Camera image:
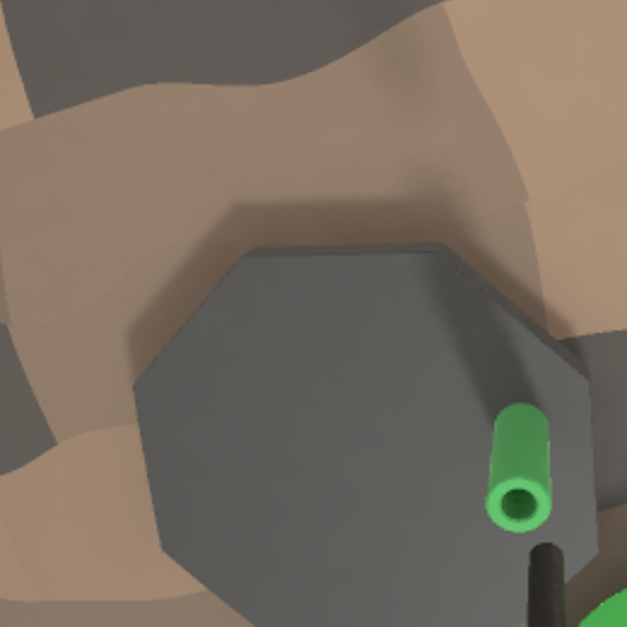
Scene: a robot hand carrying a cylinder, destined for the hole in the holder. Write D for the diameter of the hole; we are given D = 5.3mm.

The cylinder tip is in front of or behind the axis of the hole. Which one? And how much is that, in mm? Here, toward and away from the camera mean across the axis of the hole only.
in front, 0.8 mm
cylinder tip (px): [546, 556]
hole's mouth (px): [518, 505]
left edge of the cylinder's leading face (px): [529, 555]
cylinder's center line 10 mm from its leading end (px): [546, 593]
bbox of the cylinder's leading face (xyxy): [529, 541, 563, 570]
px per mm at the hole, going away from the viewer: 5.9
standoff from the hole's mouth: 17.0 mm
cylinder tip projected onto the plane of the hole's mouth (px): [545, 501]
